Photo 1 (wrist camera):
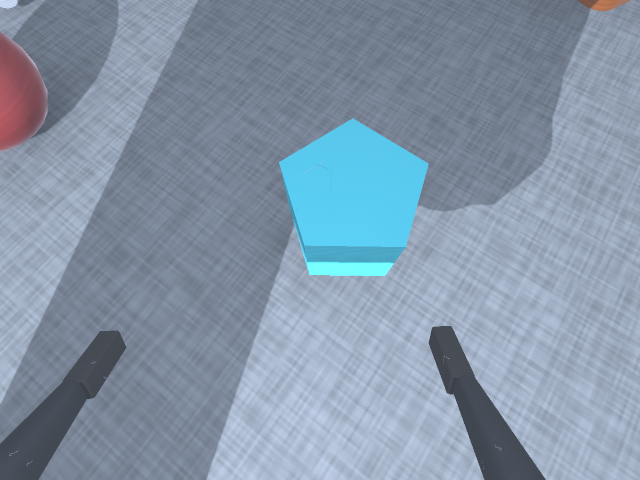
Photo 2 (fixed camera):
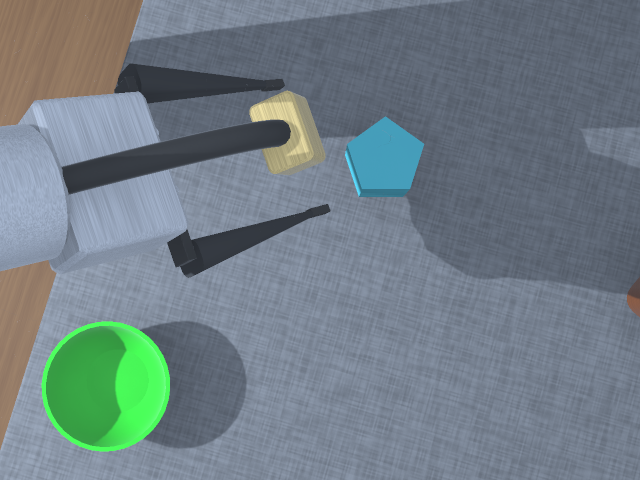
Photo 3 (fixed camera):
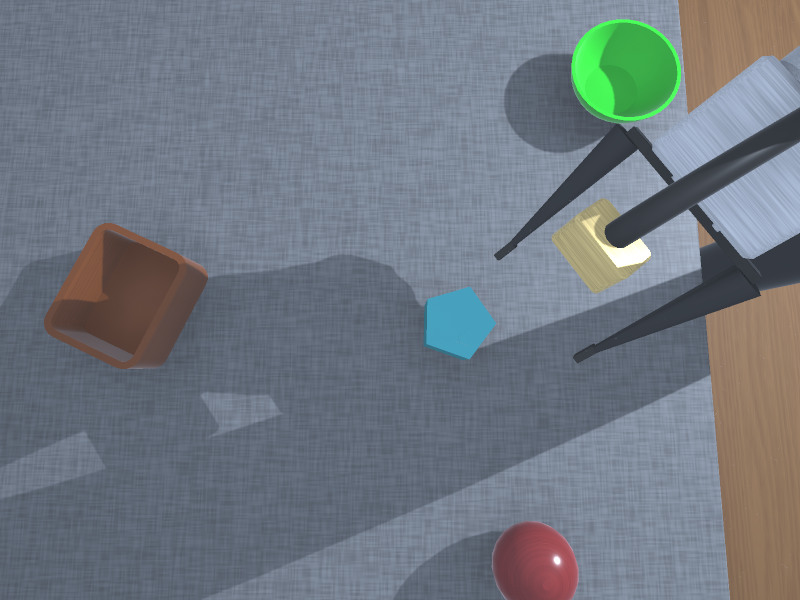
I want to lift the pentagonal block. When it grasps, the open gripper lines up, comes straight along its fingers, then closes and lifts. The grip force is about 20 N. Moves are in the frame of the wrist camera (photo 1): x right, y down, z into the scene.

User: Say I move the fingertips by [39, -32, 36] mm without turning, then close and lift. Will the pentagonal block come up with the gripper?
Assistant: Yes.

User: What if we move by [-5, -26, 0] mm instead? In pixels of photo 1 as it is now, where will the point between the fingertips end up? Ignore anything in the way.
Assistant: [258, 243]
